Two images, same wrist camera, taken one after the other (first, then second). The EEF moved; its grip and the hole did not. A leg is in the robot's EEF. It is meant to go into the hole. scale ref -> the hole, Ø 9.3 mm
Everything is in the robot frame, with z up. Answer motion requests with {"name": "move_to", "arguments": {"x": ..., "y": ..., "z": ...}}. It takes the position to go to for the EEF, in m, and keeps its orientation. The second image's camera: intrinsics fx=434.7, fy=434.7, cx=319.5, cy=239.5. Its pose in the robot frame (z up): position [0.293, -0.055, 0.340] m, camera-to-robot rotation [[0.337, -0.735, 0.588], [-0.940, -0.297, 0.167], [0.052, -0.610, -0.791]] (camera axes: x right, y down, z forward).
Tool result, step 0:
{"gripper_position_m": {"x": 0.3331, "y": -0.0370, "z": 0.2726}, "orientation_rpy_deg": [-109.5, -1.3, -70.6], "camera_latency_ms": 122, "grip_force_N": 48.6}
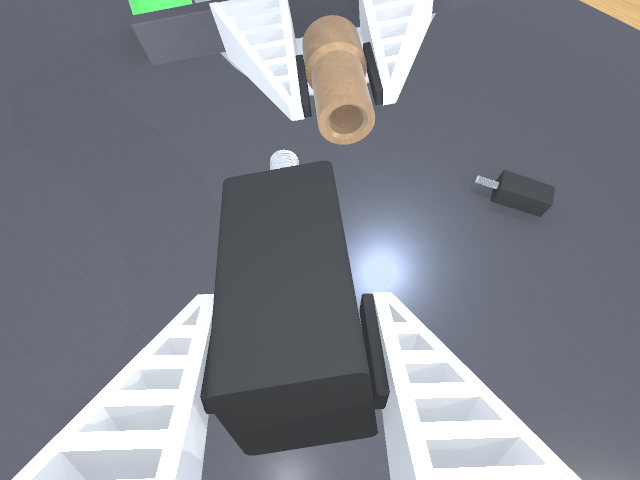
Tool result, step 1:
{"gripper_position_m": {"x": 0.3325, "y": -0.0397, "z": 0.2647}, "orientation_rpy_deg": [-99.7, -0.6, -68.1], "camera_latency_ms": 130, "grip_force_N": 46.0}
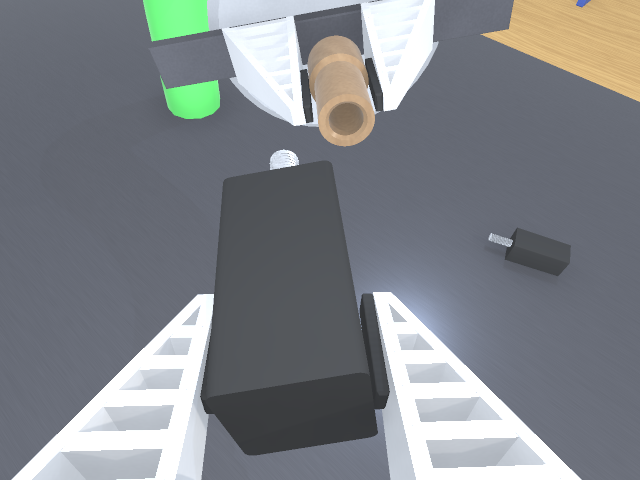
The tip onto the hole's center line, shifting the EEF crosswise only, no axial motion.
{"name": "move_to", "arguments": {"x": 0.3404, "y": -0.0542, "z": 0.2754}}
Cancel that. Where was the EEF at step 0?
{"x": 0.3331, "y": -0.0370, "z": 0.2726}
